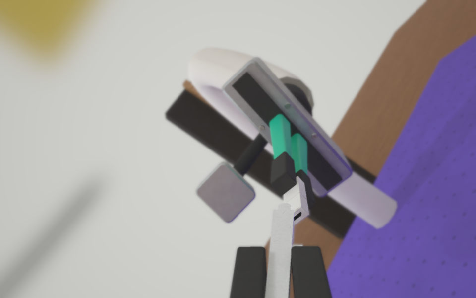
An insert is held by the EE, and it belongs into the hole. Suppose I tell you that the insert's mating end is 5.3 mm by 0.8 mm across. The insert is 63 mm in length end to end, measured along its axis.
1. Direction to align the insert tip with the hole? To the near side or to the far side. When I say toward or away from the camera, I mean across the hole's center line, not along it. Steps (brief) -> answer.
Tip at [284, 203], hole at [296, 217]
Gap along the axis ≈ 1.5 mm
Pushed straight in, it lands at [284, 201]
Its miss has a component of 15.7 px to the near side
Scale that way ≈ 2.12 px/mm
Offset = 15.7 / 2.12 = 7.4 mm
So: Far side

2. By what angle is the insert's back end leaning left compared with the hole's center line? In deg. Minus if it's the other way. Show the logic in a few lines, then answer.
Tip at [284, 203]
50 mm back along its center line: [279, 276]
If it were straight, that would be at [286, 278]
The difference has a component of 7.3 px left
At about 3.47 px/mm, that's 7.3 / 3.47 = 2.1 mm
Its back end leans asin(2.1 / 50) = 2° that way, so its tip points right
So: 2

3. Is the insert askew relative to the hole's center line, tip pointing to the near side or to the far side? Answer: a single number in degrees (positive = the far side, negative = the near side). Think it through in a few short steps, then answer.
If it were straight, the insert would be seen about 26° from end-on
It's seen about 25° from end-on
Its back end leans 26 - 25 = 1° to the near side, so its tip points to the far side
So: 1

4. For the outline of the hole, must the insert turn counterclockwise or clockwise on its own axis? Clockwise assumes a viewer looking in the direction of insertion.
Counterclockwise

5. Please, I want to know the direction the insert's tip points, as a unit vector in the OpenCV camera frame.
[0.16, -0.27, 0.95]

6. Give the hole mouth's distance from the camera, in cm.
15.9 cm

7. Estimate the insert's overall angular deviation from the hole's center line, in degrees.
3°
